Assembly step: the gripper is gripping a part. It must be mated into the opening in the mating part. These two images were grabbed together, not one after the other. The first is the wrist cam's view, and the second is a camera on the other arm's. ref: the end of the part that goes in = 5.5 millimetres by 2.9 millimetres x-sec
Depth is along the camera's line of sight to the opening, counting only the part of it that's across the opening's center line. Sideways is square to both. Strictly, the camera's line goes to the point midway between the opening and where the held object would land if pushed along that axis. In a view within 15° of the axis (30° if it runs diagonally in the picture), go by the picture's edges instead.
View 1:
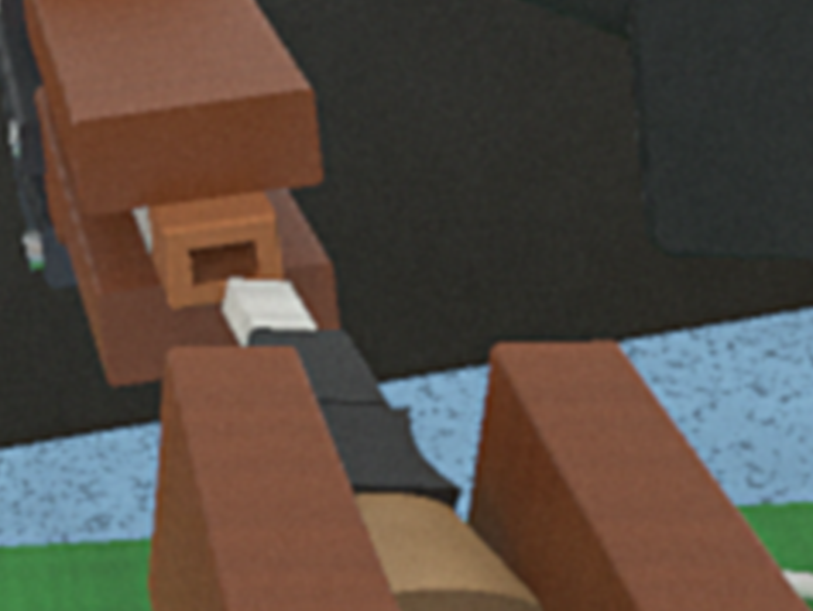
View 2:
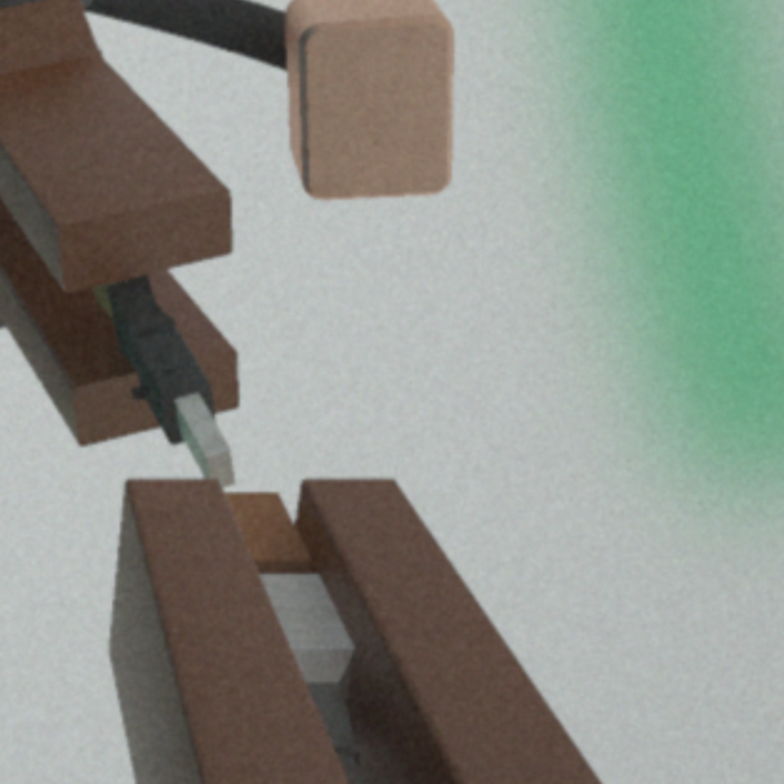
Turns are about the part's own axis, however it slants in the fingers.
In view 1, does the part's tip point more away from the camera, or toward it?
away
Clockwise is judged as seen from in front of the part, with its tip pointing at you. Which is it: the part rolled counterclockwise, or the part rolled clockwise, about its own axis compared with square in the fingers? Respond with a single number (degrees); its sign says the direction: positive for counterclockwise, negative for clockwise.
7
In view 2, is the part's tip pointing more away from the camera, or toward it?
toward
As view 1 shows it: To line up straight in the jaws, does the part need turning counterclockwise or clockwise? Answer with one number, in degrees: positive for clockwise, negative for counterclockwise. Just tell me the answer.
-7
